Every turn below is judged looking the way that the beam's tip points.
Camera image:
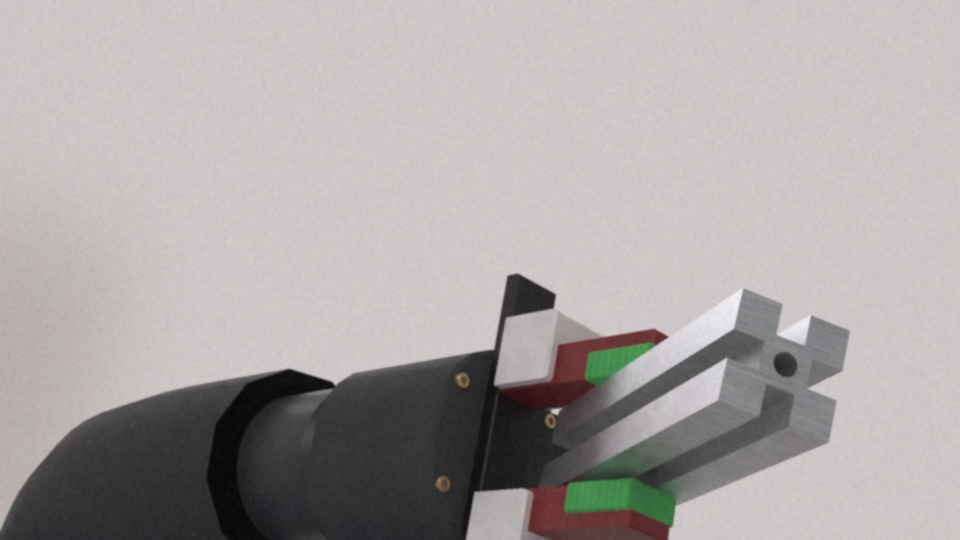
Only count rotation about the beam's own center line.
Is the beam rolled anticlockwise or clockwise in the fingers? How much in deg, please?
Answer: Anticlockwise, 6 degrees

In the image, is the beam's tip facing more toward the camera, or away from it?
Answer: Toward
